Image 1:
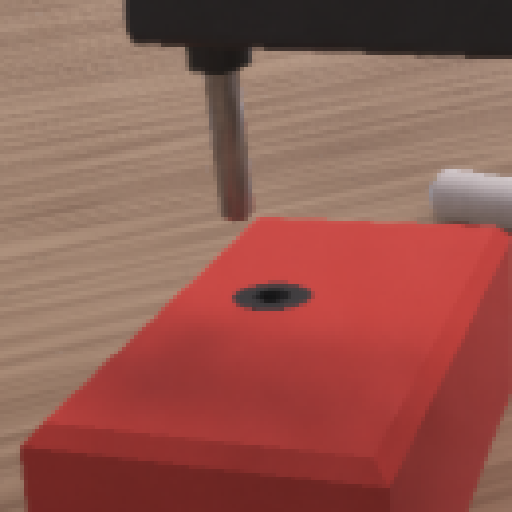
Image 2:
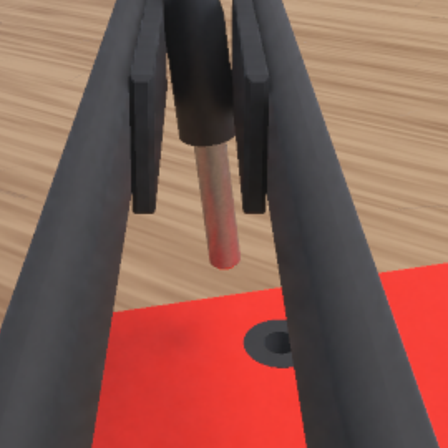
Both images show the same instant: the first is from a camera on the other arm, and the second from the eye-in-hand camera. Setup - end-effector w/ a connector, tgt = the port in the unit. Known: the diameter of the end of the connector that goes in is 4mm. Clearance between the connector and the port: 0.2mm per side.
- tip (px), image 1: (237, 216)
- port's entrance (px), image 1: (272, 296)
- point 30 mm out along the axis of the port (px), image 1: (258, 49)
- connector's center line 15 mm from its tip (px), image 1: (223, 90)
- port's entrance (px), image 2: (280, 342)
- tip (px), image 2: (225, 263)
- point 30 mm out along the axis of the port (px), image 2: (279, 130)
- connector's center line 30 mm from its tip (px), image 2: (196, 38)
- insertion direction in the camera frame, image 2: [0.03, 0.96, 0.28]
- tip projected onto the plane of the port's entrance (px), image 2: (227, 344)
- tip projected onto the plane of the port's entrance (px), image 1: (244, 316)

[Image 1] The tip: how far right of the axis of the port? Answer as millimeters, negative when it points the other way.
-3.5

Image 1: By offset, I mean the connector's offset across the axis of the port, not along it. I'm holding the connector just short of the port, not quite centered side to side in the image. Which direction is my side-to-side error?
Leftward.

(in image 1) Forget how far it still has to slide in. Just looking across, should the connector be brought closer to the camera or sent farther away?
farther away

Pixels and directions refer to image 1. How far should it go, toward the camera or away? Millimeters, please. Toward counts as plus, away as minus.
-5.9 mm

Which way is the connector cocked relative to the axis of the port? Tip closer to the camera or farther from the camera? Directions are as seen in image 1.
farther

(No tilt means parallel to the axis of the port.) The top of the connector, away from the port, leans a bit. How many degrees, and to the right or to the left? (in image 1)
2.5° to the left

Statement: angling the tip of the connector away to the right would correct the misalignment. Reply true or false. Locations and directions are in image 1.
false

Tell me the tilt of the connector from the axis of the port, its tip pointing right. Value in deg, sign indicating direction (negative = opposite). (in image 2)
5.2

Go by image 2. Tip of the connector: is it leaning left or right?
Right.
